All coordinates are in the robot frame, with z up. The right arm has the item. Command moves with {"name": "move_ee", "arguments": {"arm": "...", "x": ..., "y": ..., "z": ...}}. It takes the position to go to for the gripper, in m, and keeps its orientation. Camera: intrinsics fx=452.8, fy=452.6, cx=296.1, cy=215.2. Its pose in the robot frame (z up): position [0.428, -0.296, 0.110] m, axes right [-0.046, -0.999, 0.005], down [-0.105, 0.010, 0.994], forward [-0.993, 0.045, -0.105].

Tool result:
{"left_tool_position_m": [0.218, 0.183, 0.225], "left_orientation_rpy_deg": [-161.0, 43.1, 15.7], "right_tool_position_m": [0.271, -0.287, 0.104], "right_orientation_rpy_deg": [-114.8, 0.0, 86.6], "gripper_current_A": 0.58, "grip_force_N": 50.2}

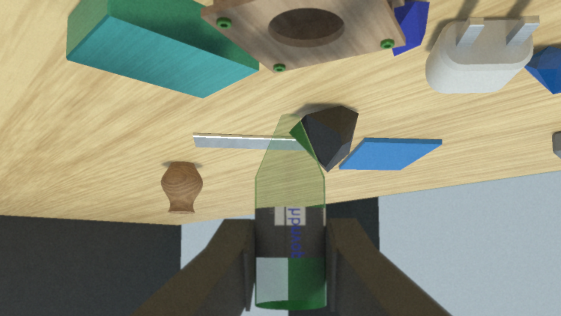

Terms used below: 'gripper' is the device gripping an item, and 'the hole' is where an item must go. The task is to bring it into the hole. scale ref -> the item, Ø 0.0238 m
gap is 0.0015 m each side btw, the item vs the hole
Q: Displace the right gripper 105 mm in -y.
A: {"name": "move_ee", "arguments": {"arm": "right", "x": 0.271, "y": -0.392, "z": 0.104}}

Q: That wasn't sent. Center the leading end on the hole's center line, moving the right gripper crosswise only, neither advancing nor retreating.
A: {"name": "move_ee", "arguments": {"arm": "right", "x": 0.271, "y": -0.293, "z": 0.104}}
